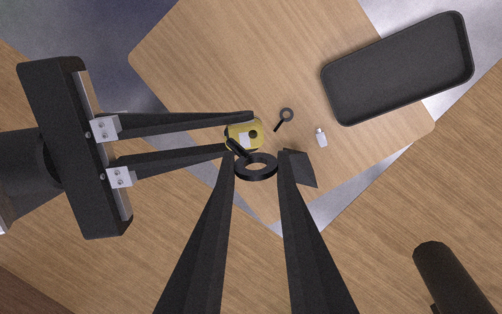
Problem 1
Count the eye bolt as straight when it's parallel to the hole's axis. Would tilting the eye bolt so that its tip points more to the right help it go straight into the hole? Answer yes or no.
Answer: yes

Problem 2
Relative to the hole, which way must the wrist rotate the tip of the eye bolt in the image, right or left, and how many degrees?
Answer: Right, 27.5 degrees

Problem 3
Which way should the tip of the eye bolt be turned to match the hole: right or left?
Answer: Right

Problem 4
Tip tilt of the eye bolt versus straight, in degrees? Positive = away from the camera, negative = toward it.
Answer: -3.1°

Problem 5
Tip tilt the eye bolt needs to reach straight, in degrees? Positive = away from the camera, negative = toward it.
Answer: +3.1°

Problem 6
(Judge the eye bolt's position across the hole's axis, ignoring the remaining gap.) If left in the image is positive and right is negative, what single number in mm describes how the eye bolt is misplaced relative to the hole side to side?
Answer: +15 mm

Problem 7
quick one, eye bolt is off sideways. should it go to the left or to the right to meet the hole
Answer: to the right

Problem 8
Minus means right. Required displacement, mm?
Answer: -15 mm
